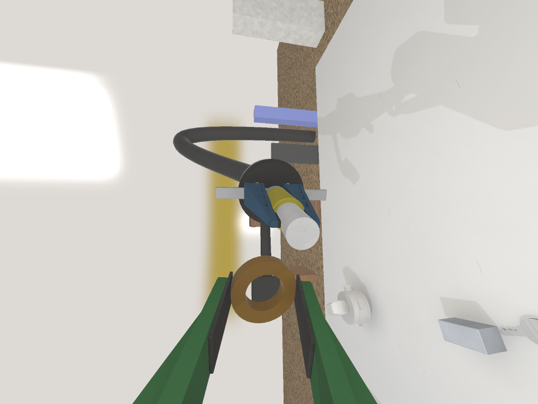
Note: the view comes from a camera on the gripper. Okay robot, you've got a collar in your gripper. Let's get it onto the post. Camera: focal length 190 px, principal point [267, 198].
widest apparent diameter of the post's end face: 35 px
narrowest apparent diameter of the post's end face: 32 px
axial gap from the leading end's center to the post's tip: 6 mm
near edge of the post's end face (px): [297, 218]
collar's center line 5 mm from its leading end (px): [264, 291]
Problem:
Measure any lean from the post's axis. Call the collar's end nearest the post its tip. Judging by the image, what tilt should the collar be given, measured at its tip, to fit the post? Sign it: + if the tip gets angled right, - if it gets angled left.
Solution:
7.4°
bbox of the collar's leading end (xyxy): [230, 255, 292, 313]
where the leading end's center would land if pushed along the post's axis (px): [261, 278]
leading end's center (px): [262, 285]
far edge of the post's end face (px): [307, 248]
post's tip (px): [302, 233]
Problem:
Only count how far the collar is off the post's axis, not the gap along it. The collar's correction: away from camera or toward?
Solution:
Toward the camera.
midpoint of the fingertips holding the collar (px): [264, 286]
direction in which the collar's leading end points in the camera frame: [-0.23, -0.17, 0.96]
